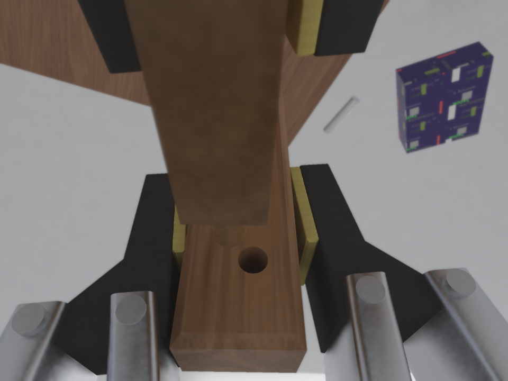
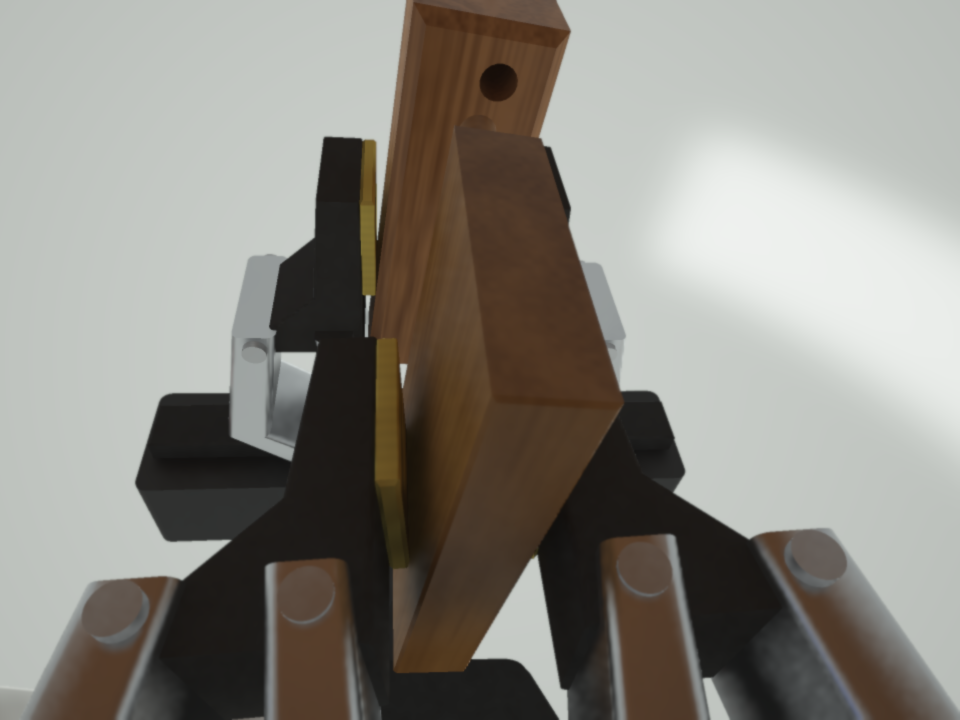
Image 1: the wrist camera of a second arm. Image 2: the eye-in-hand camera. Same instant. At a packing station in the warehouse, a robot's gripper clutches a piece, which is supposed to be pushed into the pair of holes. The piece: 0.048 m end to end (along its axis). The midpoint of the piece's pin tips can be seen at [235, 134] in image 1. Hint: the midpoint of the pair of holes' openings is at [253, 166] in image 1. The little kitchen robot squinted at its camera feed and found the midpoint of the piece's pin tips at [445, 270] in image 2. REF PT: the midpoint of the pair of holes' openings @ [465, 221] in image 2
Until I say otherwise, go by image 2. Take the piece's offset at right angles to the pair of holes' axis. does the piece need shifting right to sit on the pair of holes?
yes

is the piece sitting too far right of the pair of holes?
no

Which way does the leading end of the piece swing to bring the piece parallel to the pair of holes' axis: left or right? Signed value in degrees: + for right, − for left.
0
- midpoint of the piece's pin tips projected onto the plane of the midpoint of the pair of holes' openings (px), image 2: [441, 227]

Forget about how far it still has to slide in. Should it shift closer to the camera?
Yes

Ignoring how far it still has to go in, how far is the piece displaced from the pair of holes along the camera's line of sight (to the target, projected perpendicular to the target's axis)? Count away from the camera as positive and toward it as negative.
+0.7 mm
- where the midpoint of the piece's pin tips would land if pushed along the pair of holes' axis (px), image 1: [236, 172]

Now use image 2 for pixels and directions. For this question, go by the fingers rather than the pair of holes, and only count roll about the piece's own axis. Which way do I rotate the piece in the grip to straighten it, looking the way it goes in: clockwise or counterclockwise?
counterclockwise
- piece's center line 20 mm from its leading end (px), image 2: [454, 370]
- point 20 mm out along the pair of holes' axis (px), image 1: [255, 84]
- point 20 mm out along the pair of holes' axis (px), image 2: [477, 307]
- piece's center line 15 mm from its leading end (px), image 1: [233, 59]

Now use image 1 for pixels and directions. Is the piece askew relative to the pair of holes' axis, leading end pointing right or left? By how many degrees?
0°
